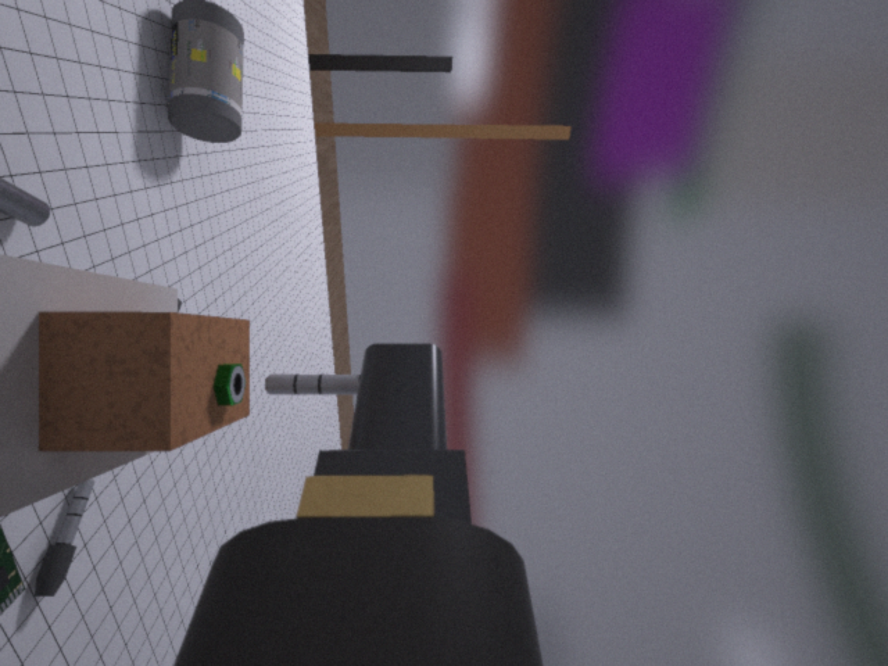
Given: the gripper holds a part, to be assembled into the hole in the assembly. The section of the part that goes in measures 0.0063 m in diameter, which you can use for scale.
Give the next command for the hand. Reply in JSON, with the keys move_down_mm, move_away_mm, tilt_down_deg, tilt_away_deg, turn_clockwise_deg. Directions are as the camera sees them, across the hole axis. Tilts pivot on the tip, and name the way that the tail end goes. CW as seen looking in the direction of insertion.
{"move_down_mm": 0.0, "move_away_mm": -0.1, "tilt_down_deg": 0, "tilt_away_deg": 0, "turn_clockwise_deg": 0}
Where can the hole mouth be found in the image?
[237, 384]
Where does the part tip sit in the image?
[267, 384]
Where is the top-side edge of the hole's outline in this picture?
[238, 372]
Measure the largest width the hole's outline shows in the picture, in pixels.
23 px
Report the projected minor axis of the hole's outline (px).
9 px
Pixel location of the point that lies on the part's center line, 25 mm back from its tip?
[346, 384]
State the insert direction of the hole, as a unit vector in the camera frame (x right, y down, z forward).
[-1.00, 0.00, -0.02]
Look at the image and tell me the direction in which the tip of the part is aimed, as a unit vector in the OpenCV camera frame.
[-1.00, 0.00, -0.02]
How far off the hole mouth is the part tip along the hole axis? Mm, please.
9 mm
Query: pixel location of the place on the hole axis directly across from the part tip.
[266, 384]
